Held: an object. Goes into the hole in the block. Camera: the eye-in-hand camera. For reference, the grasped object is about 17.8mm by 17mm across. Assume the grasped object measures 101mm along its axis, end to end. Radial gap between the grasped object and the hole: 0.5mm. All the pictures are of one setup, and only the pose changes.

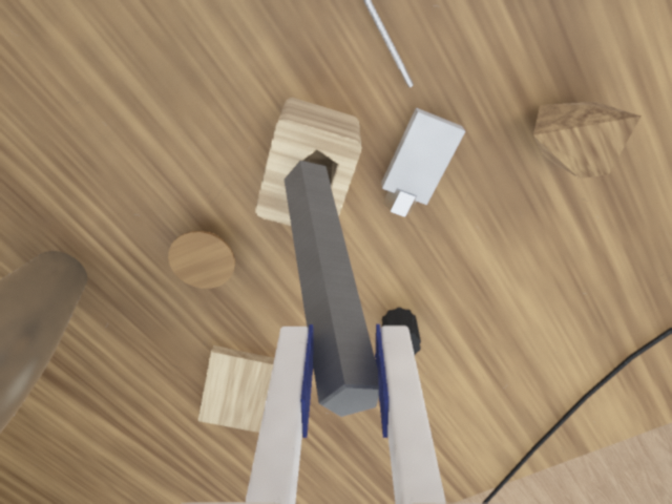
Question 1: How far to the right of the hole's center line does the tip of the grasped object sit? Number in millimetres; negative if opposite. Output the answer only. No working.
-4
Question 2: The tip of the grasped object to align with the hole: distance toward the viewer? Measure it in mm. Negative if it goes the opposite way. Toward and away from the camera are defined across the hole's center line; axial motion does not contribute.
-6
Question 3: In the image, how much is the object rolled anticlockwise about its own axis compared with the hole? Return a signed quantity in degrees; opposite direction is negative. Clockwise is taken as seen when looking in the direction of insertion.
14

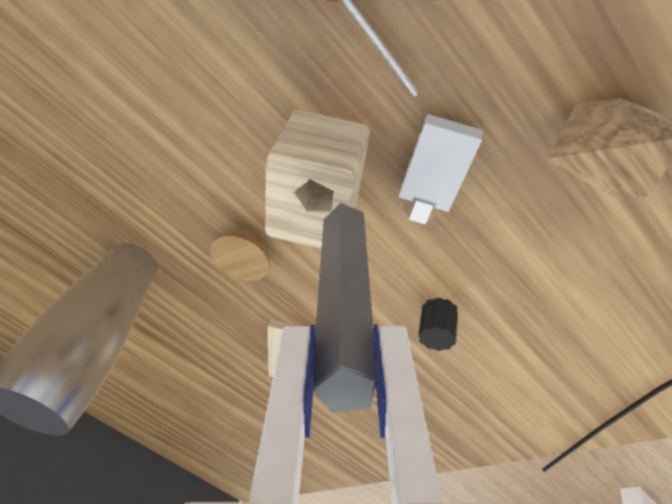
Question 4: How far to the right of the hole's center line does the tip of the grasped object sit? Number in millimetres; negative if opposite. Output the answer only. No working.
16
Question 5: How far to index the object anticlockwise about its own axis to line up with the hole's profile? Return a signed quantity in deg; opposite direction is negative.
-1
